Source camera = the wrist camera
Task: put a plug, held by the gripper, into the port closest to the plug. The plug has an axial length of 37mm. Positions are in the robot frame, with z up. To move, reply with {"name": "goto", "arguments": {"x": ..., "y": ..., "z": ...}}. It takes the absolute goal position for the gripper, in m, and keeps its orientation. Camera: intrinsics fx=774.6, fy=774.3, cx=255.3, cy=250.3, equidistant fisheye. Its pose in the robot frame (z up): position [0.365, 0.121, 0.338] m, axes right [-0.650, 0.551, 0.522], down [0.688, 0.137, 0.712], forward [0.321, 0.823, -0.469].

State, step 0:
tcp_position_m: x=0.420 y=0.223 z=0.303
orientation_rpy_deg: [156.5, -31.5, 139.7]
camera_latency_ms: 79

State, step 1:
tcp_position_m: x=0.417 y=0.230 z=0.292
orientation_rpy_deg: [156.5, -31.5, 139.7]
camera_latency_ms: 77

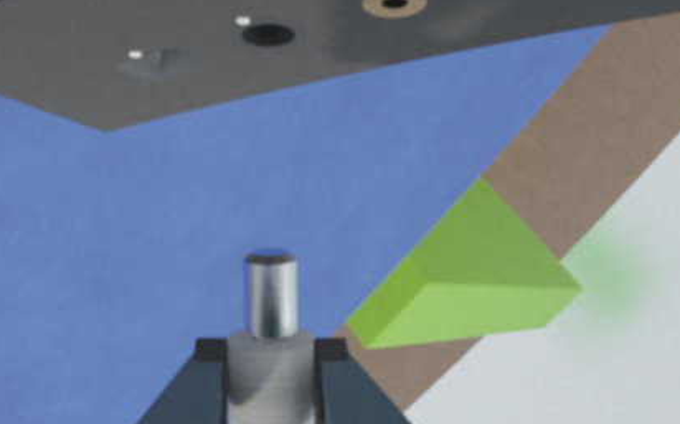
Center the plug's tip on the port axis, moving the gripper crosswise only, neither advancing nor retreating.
{"name": "goto", "arguments": {"x": 0.417, "y": 0.229, "z": 0.292}}
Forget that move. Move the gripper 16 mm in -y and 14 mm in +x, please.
{"name": "goto", "arguments": {"x": 0.431, "y": 0.214, "z": 0.292}}
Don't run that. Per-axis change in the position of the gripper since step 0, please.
x=-0.003 y=0.007 z=-0.011
